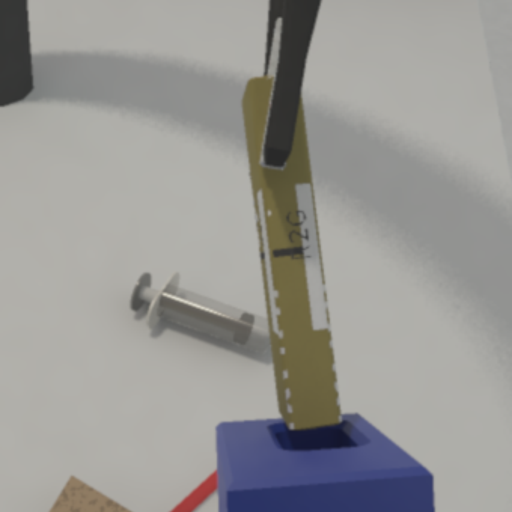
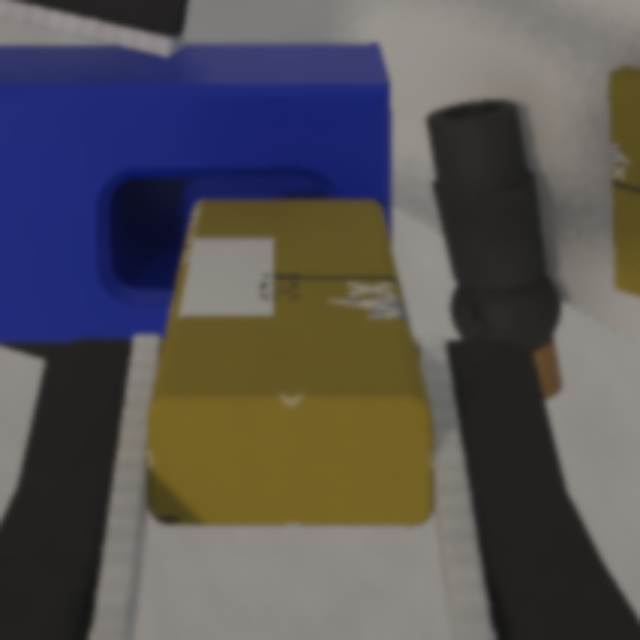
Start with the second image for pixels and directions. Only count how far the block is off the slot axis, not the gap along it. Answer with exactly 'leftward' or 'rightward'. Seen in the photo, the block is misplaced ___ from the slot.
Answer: rightward
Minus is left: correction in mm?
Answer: -8 mm
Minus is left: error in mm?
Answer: 8 mm
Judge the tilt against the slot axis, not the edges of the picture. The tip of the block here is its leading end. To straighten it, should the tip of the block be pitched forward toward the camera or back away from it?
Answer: The tip should be pitched forward toward the camera.
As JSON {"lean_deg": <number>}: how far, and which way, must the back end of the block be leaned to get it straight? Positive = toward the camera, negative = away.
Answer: {"lean_deg": -4.7}
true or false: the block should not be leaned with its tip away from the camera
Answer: true
